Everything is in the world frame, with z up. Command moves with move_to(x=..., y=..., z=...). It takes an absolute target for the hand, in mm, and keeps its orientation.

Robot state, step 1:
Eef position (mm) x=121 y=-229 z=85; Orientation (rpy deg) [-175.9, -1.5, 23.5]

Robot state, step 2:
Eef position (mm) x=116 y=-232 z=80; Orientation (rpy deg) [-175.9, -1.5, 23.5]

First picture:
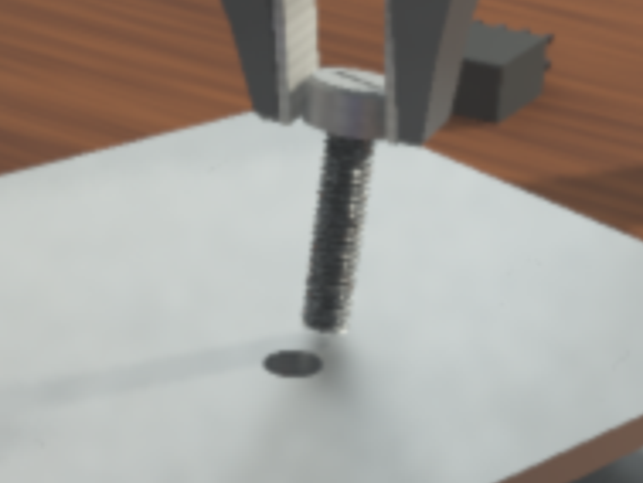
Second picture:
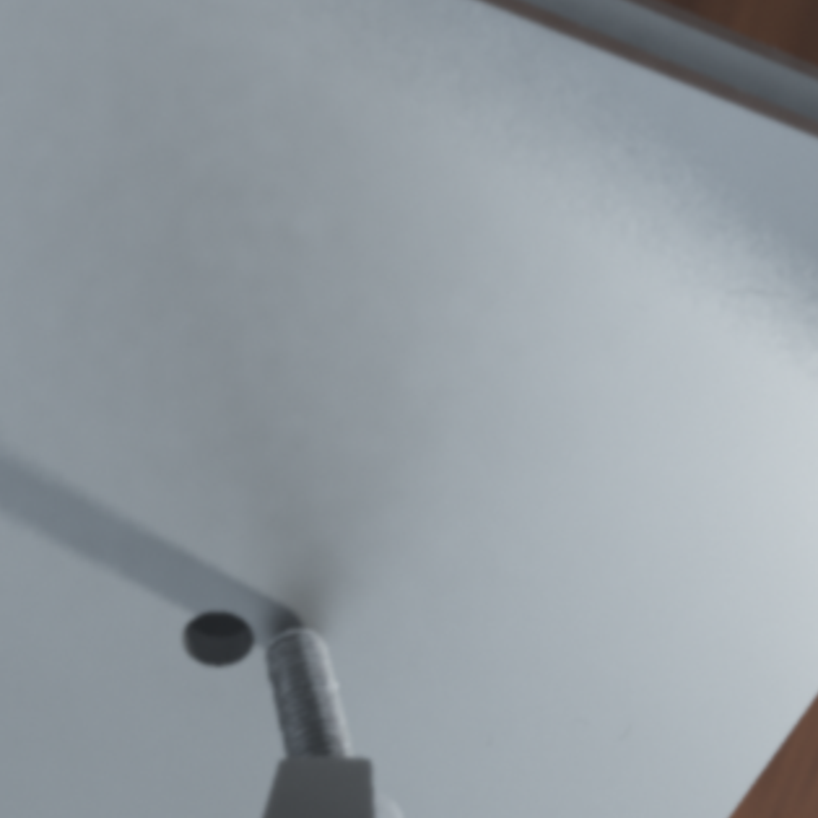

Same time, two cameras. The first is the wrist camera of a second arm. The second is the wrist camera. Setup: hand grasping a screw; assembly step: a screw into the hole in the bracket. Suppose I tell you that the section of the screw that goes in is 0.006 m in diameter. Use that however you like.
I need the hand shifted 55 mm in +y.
move_to(x=116, y=-177, z=80)
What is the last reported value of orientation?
[-175.9, -1.5, 23.5]
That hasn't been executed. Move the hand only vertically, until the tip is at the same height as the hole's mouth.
move_to(x=116, y=-232, z=78)
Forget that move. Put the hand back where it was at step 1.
move_to(x=121, y=-229, z=85)
